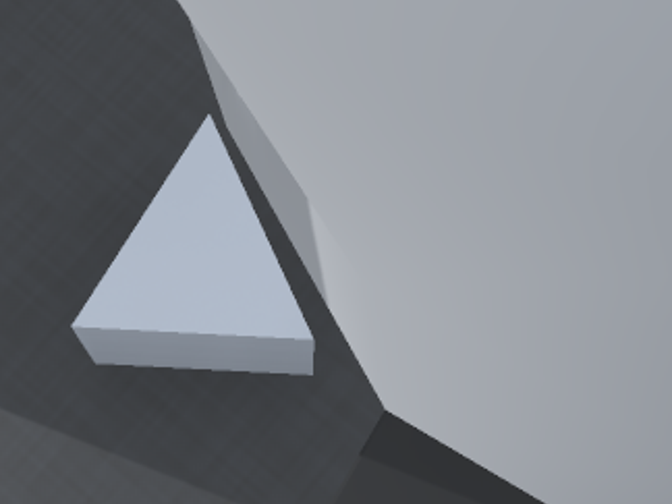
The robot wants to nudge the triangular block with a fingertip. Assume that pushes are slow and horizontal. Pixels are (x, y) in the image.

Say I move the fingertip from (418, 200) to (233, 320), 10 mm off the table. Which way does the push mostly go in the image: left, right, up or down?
left

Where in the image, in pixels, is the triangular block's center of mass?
(204, 280)

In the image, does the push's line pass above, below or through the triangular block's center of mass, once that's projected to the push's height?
Below it

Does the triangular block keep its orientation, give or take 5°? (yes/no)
no
